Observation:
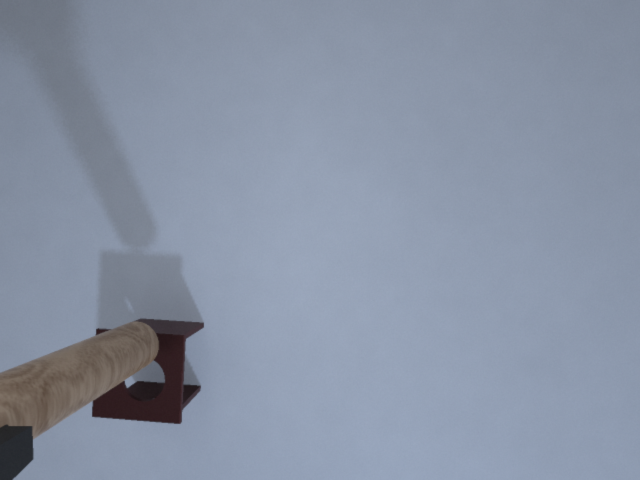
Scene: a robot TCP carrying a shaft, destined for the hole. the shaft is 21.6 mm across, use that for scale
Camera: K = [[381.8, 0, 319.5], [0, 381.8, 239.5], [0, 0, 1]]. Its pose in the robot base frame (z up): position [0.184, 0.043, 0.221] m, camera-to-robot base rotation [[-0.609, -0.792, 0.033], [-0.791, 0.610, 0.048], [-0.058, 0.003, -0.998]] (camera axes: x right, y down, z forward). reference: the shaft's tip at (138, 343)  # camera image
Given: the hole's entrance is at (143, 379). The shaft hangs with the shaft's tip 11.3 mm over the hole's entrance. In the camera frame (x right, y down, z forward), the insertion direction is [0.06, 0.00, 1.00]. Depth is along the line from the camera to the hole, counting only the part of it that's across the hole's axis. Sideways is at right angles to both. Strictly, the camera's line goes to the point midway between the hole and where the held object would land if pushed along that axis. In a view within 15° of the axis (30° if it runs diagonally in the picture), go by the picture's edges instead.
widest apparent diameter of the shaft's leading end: 38 px
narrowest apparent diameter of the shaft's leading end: 36 px
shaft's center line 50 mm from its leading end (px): (59, 384)
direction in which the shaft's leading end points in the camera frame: [0.05, 0.00, 1.00]
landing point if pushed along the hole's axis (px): (150, 337)

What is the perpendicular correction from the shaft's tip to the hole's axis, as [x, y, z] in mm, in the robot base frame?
[-14.4, 15.6, 0.0]

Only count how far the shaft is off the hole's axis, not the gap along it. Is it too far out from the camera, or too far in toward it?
Too far in toward the camera, 14.0 mm.

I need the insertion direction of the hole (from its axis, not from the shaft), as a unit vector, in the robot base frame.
[0.00, 0.00, -1.00]

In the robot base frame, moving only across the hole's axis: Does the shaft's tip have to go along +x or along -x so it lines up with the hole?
-x

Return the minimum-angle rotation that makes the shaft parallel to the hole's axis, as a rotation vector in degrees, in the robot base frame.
[0, 0, 0]
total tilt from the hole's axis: 0°
